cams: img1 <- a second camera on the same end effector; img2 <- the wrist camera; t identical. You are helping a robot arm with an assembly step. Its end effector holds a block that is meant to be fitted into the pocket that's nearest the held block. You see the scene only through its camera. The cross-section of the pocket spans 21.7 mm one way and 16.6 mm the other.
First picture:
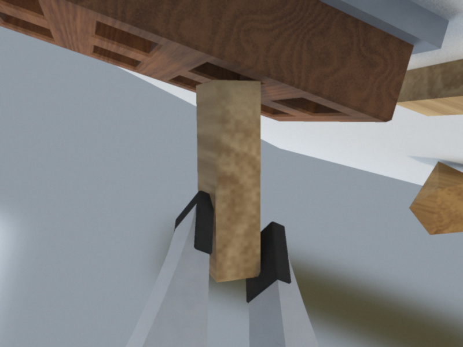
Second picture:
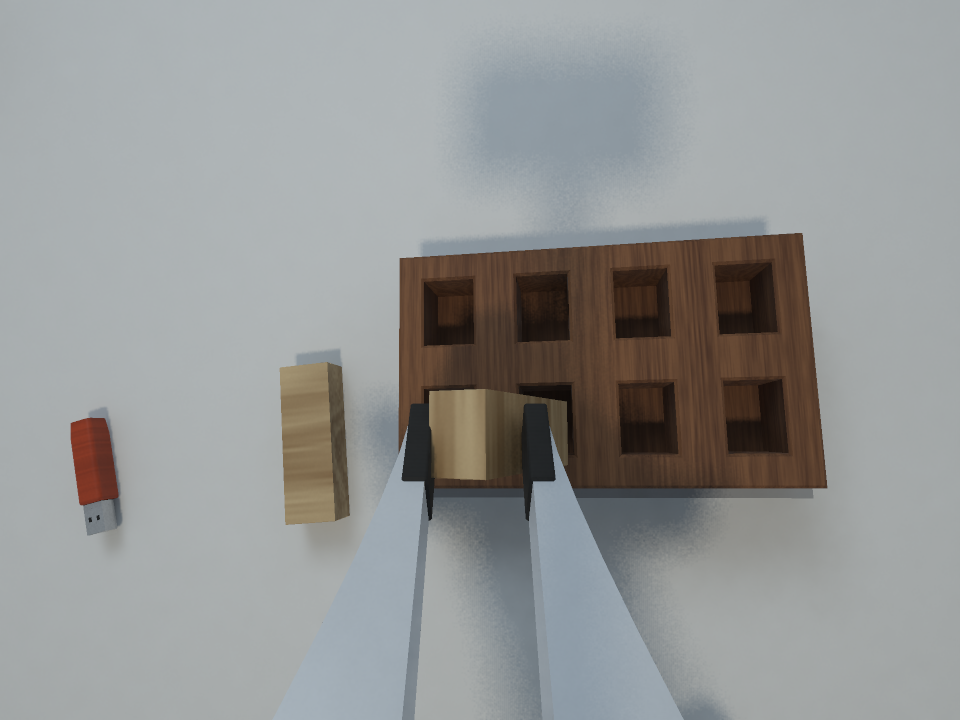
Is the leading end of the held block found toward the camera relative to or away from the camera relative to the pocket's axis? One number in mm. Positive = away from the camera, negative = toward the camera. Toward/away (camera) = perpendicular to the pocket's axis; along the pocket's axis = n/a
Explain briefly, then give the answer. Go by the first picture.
Tip at [226, 83], pocket at [224, 77]
Gap along the axis ≈ 2.2 mm
Pushed straight in, it lands at [228, 75]
Its miss has a component of 2.4 px toward the camera
Scale that way ≈ 0.64 px/mm
Offset = 2.4 / 0.64 = 3.8 mm
=> -3.8

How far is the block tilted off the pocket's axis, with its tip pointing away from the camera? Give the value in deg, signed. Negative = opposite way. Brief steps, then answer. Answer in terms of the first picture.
If it were straight, the block would be seen about 80° from end-on
It's seen about 85° from end-on
Its rear end leans 85 - 80 = 5° away from the camera, so its tip points toward the camera
=> -5

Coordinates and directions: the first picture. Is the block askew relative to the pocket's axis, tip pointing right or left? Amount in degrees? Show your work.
Tip at [226, 83]
50 mm back along its center line: [228, 246]
If it were straight, that would be at [180, 243]
The difference has a component of 47.1 px right
At about 3.26 px/mm, that's 47.1 / 3.26 = 14.4 mm
Its rear end leans asin(14.4 / 50) = 17° that way, so its tip points left
=> Left, 17°

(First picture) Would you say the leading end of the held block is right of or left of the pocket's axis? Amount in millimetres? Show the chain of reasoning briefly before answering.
Tip at [226, 83], pocket at [224, 77]
Gap along the axis ≈ 2.2 mm
Pushed straight in, it lands at [228, 75]
Its miss has a component of 3.9 px right
Scale that way ≈ 3.33 px/mm
Offset = 3.9 / 3.33 = 1.2 mm
=> Right, 1.2 mm
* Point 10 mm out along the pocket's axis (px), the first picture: [215, 108]
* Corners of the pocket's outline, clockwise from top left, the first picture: [190, 71], [209, 63], [262, 83], [236, 88]
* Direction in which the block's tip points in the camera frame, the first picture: [-0.01, -0.99, -0.13]
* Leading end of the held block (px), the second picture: [545, 433]
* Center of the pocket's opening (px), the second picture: [545, 420]
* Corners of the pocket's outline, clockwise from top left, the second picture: [518, 386], [571, 384], [574, 455], [520, 455]
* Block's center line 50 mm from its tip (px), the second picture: [471, 433]
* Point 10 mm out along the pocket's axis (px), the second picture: [544, 419]
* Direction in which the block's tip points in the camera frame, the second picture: [0.44, 0.11, 0.89]
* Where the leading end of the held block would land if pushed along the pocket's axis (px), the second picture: [546, 433]
